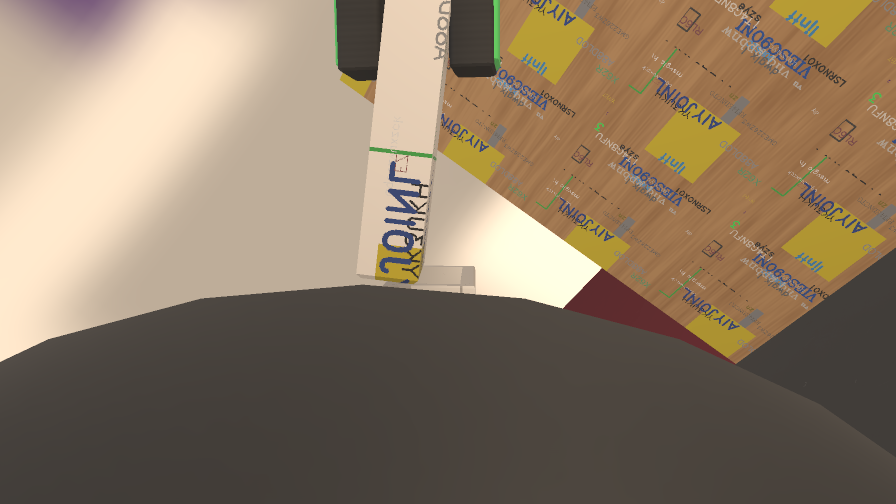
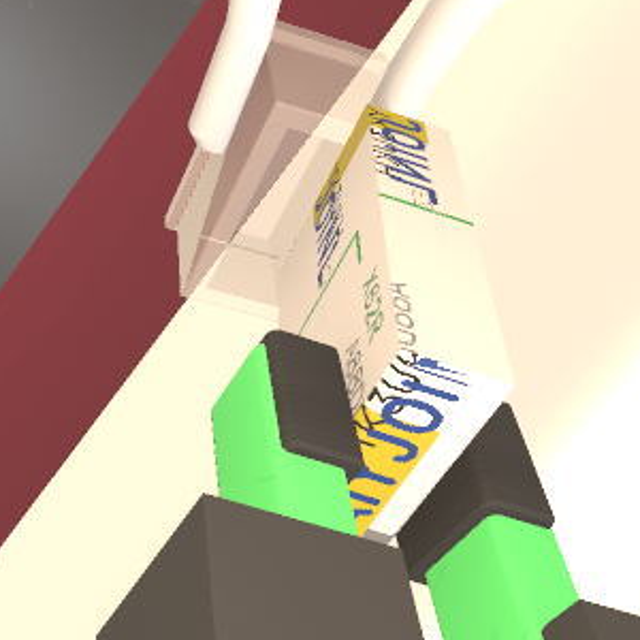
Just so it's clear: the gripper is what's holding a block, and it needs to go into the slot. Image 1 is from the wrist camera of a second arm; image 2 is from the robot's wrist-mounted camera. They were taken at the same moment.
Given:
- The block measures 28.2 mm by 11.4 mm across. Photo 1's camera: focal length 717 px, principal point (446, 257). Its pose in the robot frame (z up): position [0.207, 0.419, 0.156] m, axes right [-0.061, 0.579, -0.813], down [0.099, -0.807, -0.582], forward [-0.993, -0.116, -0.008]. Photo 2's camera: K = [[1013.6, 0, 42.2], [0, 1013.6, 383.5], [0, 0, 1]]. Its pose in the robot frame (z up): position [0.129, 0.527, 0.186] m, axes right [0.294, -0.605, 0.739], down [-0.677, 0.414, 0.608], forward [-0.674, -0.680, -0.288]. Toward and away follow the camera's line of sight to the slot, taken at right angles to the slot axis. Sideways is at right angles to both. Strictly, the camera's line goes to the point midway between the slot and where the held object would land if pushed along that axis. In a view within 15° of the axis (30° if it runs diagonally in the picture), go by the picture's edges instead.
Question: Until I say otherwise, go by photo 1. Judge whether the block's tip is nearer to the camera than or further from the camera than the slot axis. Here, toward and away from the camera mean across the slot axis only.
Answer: nearer
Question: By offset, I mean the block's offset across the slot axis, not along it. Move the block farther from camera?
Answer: Yes
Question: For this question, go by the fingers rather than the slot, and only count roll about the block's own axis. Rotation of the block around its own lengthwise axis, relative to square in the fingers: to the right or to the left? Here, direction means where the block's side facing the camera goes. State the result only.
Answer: right
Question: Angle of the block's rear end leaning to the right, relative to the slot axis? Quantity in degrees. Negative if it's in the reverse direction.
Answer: 6.6
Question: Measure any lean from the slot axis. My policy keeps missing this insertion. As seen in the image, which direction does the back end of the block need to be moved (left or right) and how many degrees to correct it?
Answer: Left, 6.6 degrees
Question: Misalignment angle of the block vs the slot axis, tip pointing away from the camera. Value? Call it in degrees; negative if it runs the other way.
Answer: 1.0
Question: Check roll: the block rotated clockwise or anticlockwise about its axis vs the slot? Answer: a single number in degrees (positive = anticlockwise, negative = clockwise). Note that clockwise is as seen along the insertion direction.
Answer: 1.5
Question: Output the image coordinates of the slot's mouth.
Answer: (433, 274)
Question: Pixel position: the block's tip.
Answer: (393, 271)
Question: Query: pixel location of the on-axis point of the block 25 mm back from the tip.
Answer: (406, 148)
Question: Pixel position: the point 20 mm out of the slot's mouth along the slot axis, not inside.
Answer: (433, 180)
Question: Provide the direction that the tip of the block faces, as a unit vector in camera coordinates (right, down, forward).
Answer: [-0.12, 0.99, 0.11]
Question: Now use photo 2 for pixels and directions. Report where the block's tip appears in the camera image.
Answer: (358, 202)
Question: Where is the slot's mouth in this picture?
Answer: (282, 224)
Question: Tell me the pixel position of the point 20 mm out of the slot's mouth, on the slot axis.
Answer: (298, 312)
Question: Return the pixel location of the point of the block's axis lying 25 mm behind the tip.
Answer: (369, 309)
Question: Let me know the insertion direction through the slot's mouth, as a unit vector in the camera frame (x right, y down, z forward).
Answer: [0.07, -0.69, 0.72]
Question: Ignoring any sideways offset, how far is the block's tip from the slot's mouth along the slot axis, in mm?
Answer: 1.5 mm
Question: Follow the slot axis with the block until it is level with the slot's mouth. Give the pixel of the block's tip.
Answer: (356, 196)
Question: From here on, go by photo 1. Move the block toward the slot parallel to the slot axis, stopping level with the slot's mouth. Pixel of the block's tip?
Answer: (393, 278)
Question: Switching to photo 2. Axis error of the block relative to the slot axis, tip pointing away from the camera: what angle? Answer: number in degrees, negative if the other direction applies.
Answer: 4.4
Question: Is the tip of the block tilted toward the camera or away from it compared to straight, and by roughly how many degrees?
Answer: Away from the camera, 4.4°
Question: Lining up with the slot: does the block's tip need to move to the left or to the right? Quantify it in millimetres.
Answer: left, 10.7 mm
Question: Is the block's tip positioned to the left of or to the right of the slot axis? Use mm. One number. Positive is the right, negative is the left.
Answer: 10.7
